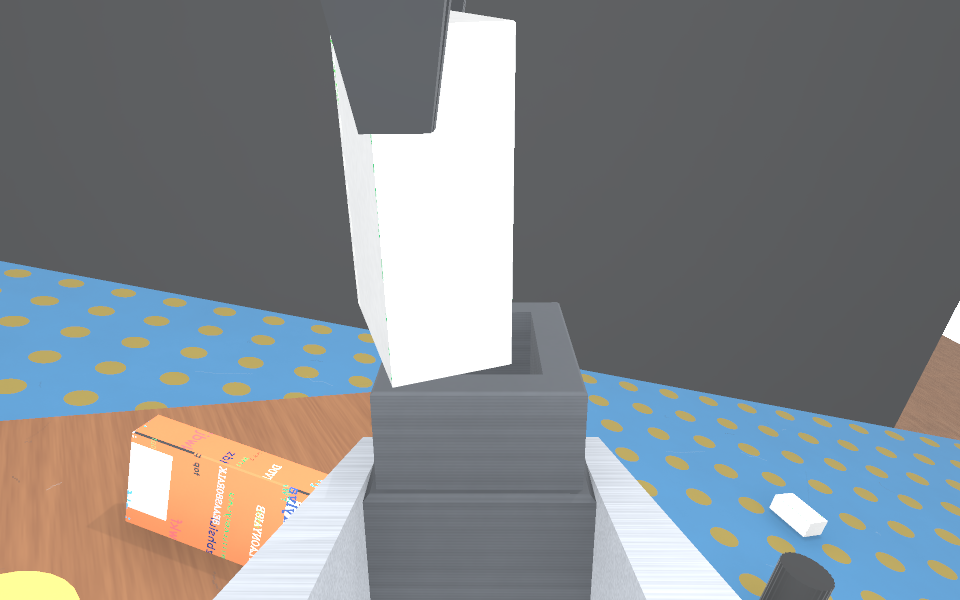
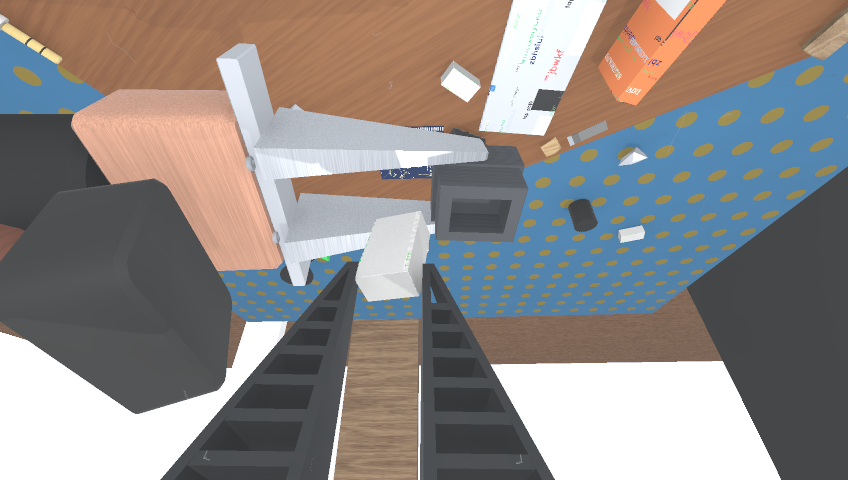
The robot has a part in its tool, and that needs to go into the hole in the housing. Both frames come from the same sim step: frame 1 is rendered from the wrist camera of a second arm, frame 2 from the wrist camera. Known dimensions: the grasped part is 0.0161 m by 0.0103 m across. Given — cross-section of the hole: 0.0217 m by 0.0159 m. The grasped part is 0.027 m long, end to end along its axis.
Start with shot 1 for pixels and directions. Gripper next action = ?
Tilt the part's back end 7° to the far side, pivoting on its tip. Turn it 20° clockwise, as seen from its back end. Shift the part 5.7 mm right and 27.8 mm to the far side. Then guide it straight in.
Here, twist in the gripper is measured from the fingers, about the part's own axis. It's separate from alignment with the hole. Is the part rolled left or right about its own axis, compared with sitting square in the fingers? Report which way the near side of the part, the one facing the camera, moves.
Right
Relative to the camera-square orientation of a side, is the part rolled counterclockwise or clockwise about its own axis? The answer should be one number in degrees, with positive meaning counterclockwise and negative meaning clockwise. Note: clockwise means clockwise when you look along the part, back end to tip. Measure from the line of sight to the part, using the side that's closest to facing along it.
+14
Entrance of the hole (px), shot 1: (479, 339)
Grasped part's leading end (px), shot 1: (428, 331)
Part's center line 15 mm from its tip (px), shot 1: (419, 174)
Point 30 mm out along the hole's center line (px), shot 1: (477, 118)
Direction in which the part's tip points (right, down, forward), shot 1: [0.02, 0.89, 0.45]
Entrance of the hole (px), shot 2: (479, 216)
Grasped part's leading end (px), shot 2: (403, 226)
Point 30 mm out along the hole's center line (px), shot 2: (491, 275)
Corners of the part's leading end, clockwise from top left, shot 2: (375, 218), (421, 210), (430, 234), (387, 241)
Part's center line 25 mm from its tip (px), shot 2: (388, 281)
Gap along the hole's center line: 12.9 mm
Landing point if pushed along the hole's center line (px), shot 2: (404, 204)
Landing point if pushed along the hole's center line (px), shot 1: (432, 451)
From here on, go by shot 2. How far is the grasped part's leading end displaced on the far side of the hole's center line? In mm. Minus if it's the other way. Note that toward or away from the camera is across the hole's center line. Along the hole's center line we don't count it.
-8.1
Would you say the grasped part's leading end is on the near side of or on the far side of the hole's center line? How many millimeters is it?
Near side, 8.1 mm
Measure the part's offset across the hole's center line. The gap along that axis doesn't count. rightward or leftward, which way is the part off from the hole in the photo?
leftward
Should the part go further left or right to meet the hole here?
right
